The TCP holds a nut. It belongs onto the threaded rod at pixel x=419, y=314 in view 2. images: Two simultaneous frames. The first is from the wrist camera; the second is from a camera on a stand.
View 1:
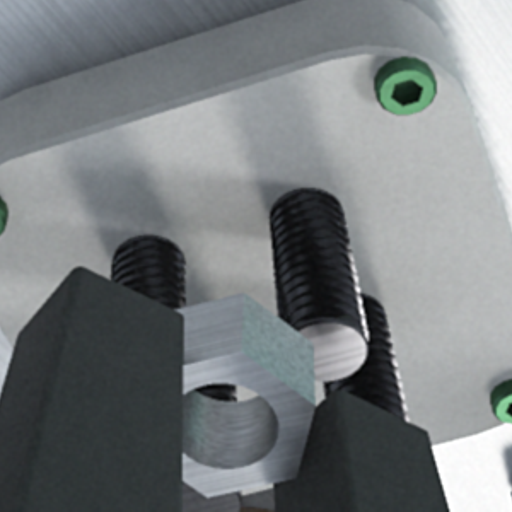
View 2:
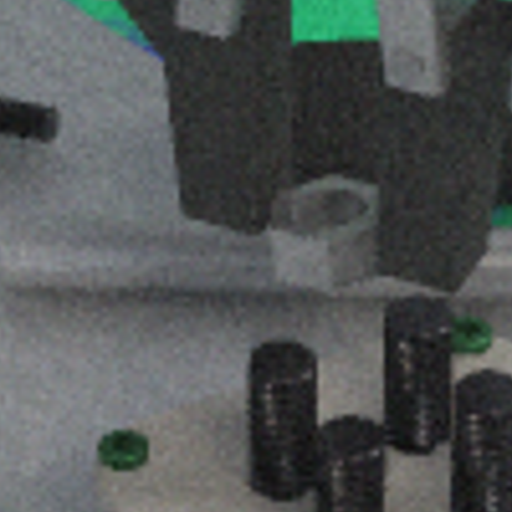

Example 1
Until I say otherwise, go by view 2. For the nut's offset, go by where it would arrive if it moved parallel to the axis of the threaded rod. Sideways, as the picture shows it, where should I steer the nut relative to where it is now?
Further right
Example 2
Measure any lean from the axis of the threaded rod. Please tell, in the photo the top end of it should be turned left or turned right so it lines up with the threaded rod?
right
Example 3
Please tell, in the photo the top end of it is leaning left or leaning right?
left
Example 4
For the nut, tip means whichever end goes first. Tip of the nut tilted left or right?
Right
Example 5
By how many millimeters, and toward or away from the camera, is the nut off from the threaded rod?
3.2 mm away from the camera.
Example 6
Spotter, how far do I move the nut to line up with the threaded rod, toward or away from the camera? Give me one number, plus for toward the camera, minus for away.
+3.2 mm
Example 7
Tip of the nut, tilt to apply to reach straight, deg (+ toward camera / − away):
-6°
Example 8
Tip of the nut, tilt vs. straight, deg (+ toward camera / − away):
6°
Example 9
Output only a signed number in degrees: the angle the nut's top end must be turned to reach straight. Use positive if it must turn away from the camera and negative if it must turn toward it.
-6
